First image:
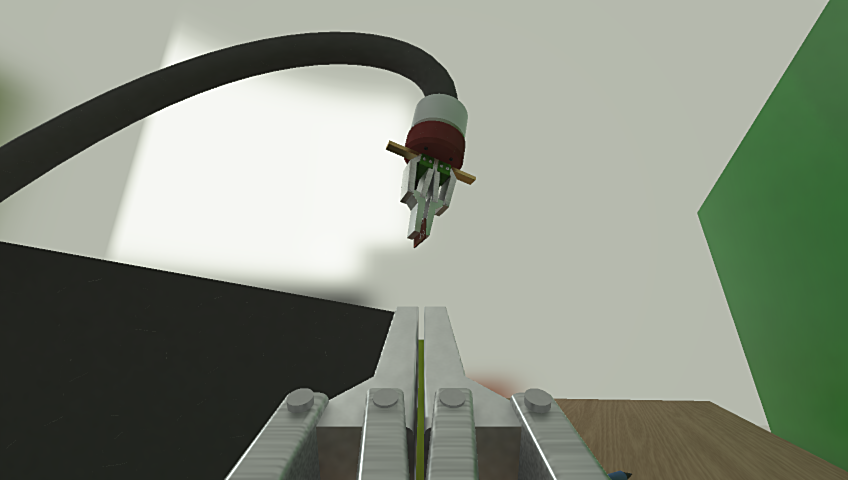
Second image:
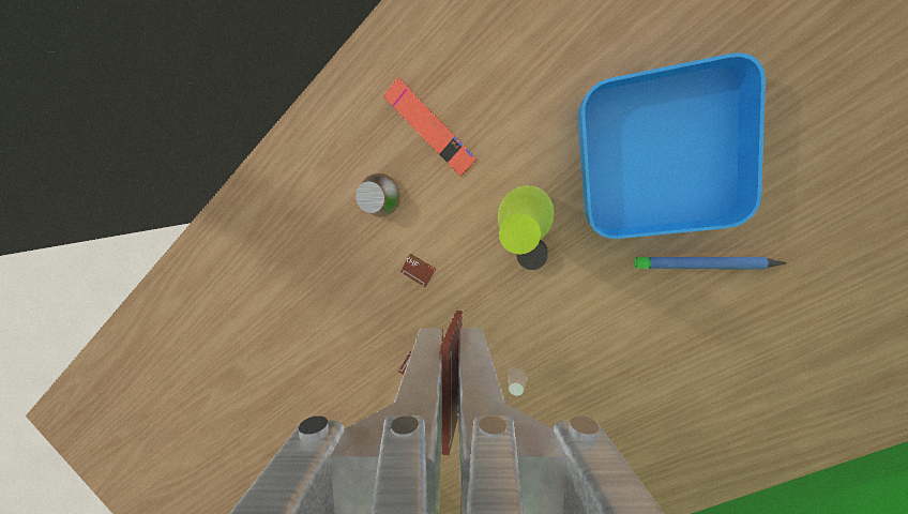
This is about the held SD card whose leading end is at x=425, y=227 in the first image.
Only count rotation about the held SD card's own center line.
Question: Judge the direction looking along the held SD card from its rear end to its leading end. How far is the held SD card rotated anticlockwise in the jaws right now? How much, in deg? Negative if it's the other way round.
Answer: -9
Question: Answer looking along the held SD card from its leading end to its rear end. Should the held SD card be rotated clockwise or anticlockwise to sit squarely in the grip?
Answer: Clockwise
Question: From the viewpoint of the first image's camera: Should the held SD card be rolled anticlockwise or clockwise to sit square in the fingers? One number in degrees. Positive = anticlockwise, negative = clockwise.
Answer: -9
